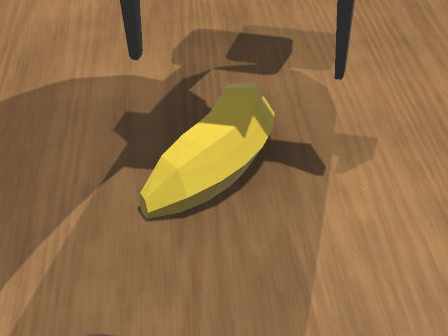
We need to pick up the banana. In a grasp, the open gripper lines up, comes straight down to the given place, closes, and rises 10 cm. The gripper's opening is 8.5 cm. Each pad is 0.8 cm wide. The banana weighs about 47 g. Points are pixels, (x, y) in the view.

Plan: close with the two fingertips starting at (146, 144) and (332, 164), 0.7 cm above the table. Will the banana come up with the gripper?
Yes.
